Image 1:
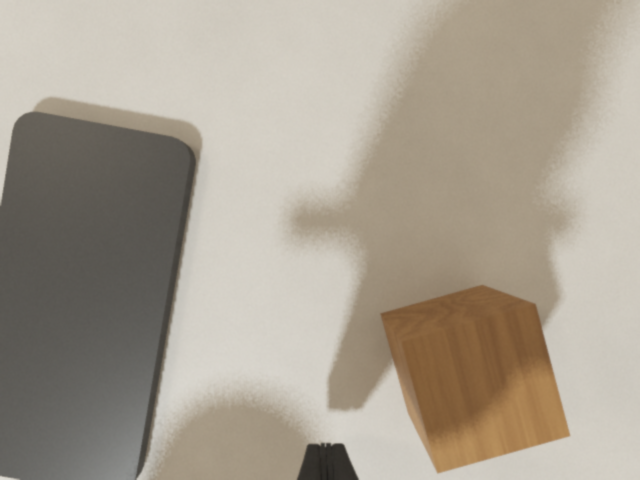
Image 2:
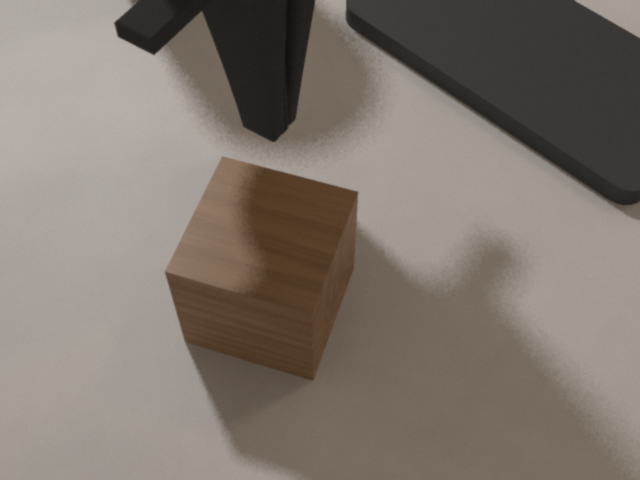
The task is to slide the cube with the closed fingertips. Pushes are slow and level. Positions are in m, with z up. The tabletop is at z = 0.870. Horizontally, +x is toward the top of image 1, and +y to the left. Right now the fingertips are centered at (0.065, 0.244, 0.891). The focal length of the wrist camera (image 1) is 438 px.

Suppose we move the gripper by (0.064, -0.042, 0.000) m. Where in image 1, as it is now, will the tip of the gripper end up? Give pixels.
(436, 295)

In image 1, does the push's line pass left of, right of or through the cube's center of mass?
Left of it

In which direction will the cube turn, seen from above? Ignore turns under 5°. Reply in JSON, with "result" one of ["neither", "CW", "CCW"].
{"result": "CW"}

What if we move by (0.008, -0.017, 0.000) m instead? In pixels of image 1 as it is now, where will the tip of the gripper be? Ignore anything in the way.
(368, 438)

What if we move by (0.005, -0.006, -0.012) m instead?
(338, 432)
